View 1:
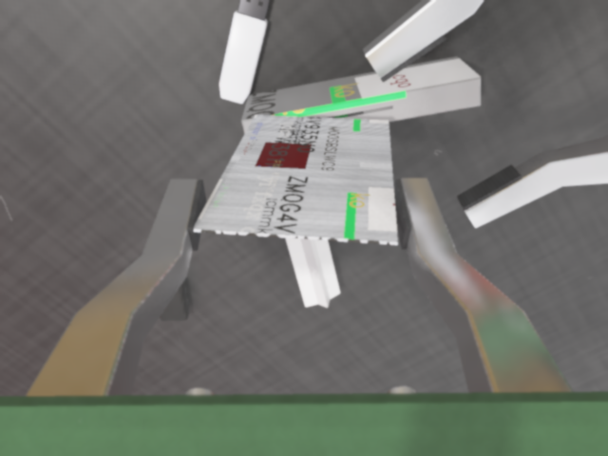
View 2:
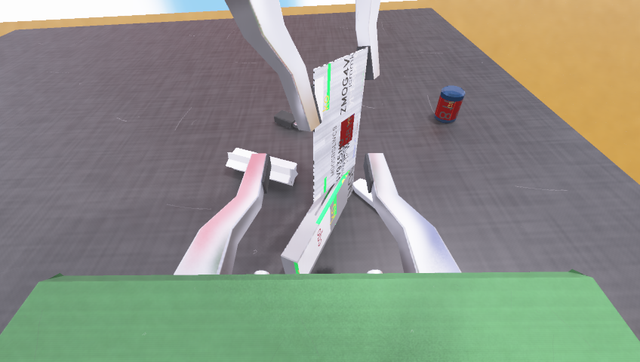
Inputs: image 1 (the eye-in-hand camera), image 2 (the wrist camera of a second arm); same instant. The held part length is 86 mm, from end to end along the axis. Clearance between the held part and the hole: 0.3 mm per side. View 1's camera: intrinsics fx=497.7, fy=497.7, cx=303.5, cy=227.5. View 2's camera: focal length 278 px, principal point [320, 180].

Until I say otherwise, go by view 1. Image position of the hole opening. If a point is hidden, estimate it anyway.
[327, 119]
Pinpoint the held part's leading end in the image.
[321, 118]
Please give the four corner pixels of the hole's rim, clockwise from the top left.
[265, 128], [390, 105], [390, 109], [266, 131]
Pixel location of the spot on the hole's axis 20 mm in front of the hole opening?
[330, 136]
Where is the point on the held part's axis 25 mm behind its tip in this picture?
[315, 143]
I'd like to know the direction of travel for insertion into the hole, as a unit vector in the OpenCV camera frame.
[-0.01, -0.53, 0.85]
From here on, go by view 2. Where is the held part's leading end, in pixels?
[335, 181]
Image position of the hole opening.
[330, 188]
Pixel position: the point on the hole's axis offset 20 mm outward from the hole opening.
[330, 168]
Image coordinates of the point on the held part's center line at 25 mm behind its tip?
[337, 152]
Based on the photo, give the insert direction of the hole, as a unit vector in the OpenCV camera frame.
[0.04, 0.70, 0.71]
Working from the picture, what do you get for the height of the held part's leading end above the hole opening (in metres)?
0.006
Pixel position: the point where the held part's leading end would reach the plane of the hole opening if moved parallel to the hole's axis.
[335, 187]
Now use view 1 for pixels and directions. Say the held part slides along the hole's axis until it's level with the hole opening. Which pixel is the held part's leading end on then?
[320, 113]
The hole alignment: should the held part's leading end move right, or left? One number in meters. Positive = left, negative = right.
-0.003
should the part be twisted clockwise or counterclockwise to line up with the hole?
counterclockwise
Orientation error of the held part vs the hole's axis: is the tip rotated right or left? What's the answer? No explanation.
Right
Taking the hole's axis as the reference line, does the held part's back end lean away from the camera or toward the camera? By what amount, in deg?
0°
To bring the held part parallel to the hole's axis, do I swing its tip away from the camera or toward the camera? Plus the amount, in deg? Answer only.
0°
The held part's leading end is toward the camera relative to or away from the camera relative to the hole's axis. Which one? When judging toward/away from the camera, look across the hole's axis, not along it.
Toward
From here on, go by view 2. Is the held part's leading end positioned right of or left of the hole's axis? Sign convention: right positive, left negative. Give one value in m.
0.004
